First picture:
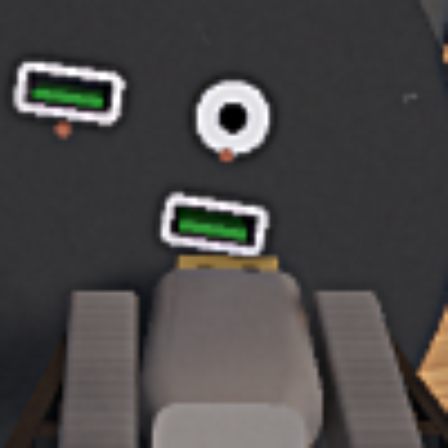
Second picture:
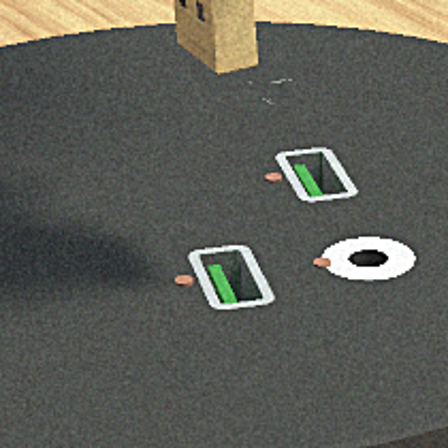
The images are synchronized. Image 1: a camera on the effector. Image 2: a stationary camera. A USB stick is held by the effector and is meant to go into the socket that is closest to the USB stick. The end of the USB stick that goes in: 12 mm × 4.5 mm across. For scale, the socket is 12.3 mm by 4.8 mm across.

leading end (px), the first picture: (227, 273)
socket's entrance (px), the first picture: (214, 225)
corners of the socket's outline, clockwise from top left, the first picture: (174, 202), (259, 215), (253, 248), (168, 235)
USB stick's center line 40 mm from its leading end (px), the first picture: (229, 398)
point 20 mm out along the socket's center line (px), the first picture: (224, 257)
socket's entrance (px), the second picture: (230, 276)
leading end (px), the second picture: (217, 55)
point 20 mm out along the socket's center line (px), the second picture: (226, 104)
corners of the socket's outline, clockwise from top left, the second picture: (197, 254), (239, 249), (264, 299), (221, 305)
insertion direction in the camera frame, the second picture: [0.06, 0.83, 0.56]
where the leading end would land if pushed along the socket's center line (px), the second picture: (223, 277)
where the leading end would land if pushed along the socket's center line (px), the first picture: (213, 230)

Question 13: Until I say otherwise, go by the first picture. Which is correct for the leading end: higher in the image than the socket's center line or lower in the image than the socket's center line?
lower

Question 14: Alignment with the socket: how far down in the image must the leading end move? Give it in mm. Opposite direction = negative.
-1

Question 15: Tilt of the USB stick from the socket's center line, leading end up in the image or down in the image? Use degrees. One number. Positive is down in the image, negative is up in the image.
-2.3

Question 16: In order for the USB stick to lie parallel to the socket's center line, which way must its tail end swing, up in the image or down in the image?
up

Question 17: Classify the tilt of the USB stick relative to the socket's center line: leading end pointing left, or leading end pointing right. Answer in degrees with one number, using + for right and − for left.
+4.0

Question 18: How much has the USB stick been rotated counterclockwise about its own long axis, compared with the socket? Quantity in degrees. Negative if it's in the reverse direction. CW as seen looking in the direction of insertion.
+8.8

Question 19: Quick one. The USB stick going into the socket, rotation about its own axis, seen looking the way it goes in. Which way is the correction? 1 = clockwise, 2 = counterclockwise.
1

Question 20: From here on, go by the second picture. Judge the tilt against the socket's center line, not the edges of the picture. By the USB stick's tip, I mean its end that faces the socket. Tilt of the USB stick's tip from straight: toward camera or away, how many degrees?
Toward, 2.9°

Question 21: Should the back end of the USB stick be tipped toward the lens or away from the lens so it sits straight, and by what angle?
Toward the lens, 2.9°
